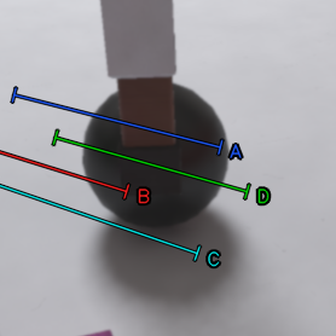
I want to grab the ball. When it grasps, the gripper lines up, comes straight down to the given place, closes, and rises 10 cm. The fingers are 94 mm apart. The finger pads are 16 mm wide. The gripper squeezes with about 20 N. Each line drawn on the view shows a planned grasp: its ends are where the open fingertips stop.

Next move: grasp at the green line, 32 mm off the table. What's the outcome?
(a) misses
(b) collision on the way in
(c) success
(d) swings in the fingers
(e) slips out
c
